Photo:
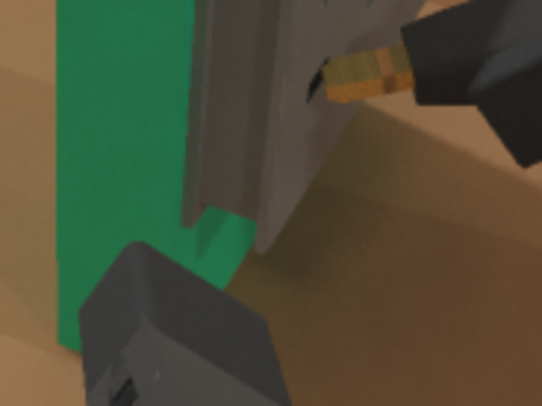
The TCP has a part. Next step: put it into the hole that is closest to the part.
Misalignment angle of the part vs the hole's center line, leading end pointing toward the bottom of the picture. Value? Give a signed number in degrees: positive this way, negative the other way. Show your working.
Leading end at (324, 83)
20 mm back along its center line: (478, 52)
If it were straight, that would be at (470, 130)
The difference has a component of 78.3 px toward the top of the picture
At about 8.06 px/mm, that's 78.3 / 8.06 = 9.7 mm
Its tail end leans asin(9.7 / 20) = 29° that way, so its leading end points toward the bottom of the picture
Final answer: 29

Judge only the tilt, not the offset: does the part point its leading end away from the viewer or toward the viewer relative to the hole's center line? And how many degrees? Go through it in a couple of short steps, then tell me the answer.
If it were straight, the part would be seen about 77° from end-on
It's seen about 92° from end-on
Its tail end leans 92 - 77 = 15° away from the viewer, so its leading end points toward the viewer
Final answer: Toward, 15°
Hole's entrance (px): (317, 79)
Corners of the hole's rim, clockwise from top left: (329, 54), (326, 75), (306, 105), (309, 84)
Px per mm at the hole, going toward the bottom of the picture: 7.8
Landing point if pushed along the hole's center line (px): (314, 80)
